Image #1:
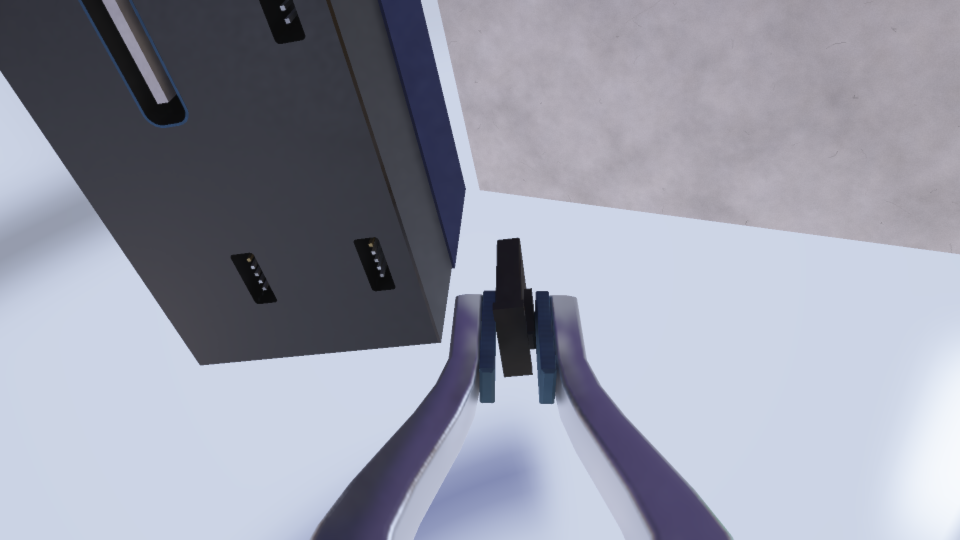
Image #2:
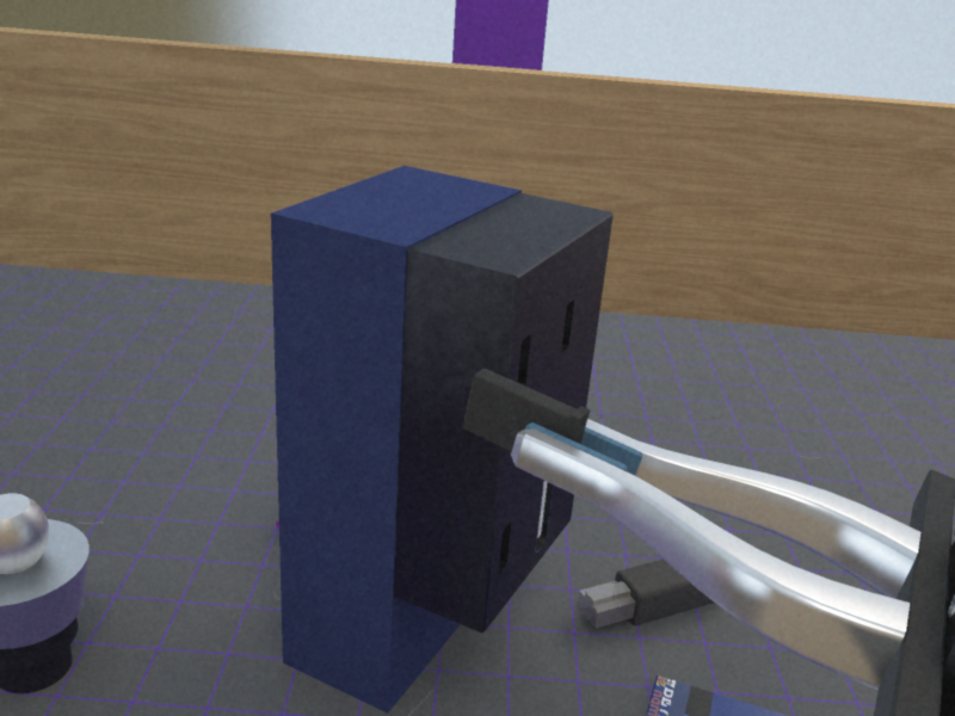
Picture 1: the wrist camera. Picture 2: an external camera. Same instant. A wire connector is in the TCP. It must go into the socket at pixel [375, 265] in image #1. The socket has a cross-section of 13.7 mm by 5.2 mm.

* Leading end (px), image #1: (512, 266)
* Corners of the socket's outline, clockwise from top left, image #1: (352, 239), (377, 236), (396, 289), (372, 291)
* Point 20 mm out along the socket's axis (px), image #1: (354, 335)
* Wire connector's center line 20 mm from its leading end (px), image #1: (513, 328)
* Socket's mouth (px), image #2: (523, 363)
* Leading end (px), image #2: (472, 398)
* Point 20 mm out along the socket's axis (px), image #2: (604, 387)
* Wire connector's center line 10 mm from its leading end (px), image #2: (514, 417)
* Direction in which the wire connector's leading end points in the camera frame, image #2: [-0.85, -0.37, 0.37]
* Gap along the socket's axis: 0.9 mm
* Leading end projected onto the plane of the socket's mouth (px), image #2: (468, 396)
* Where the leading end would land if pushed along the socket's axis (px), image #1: (512, 263)

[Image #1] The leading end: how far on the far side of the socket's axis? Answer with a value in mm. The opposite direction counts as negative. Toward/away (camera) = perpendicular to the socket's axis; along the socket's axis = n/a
-6.1

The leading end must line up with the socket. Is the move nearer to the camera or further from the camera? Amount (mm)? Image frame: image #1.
Further, 6.1 mm

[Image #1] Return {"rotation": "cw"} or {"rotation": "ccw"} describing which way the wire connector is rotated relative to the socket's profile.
{"rotation": "cw"}

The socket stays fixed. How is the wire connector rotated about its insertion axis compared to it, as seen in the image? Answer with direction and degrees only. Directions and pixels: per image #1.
clockwise 2 degrees

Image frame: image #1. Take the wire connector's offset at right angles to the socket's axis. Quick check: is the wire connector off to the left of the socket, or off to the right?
It's off to the right.

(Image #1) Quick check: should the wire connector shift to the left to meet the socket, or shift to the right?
It should shift to the left.

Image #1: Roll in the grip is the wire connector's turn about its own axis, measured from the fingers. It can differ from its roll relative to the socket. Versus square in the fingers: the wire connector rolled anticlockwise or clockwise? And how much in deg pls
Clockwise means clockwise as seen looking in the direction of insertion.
Anticlockwise, 8°

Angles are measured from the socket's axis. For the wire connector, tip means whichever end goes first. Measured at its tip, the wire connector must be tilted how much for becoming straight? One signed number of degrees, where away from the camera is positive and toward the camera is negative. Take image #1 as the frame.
-7°

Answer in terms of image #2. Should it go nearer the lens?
No
